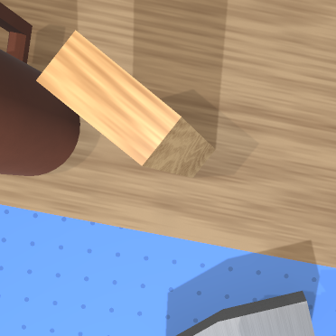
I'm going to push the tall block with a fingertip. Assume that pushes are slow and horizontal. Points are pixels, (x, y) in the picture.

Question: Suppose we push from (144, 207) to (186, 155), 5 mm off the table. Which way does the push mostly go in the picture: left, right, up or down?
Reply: up

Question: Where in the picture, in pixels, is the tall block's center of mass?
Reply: (150, 124)

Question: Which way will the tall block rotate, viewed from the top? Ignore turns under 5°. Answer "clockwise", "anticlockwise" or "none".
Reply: anticlockwise
